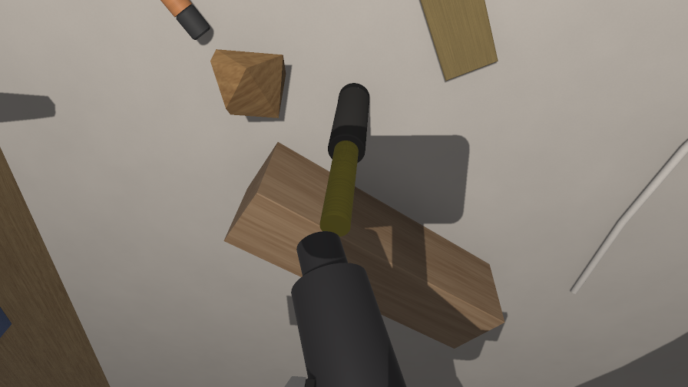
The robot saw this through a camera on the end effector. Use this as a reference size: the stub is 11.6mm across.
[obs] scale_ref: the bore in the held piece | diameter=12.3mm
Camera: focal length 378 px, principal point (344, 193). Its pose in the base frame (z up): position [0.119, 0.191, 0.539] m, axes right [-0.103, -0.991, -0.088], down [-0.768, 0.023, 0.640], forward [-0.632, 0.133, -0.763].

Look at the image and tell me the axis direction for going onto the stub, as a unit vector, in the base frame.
[0.00, 0.00, -1.00]
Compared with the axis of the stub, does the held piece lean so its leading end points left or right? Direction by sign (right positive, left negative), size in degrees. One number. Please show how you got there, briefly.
Leading end at (318, 244)
30 mm back along its center line: (340, 325)
If it were straight, that would be at (304, 321)
The difference has a component of 37.3 px right
At about 3.38 px/mm, that's 37.3 / 3.38 = 11.0 mm
Its tail end leans asin(11.0 / 30) = 22° that way, so its leading end points left
=> -22
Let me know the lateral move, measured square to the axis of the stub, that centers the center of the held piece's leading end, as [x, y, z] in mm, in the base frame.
[-1.4, -4.6, 0.0]
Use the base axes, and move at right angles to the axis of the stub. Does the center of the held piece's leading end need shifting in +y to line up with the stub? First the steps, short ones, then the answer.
Move right ≈ 4.8 mm, along [-0.25, -0.97, 0.00]
Move away from the camera ≈ 0.2 mm, along [-0.97, 0.25, 0.00]
y: 4.8 × -0.97 + 0.2 × 0.25 = -4.6 mm
=> no
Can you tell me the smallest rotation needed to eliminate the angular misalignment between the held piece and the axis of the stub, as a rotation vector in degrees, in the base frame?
[-19, 11, 0]
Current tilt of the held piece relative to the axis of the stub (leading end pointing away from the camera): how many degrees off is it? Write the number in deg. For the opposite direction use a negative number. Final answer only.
-6
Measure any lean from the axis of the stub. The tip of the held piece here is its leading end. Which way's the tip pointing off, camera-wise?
Toward the camera.
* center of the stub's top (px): (335, 226)
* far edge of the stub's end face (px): (333, 236)
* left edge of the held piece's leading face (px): (296, 247)
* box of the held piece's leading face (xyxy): [296, 230, 340, 257]
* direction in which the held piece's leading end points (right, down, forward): [-0.27, -0.73, 0.63]
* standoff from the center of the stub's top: 10.3 mm
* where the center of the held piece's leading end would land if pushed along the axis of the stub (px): (322, 223)
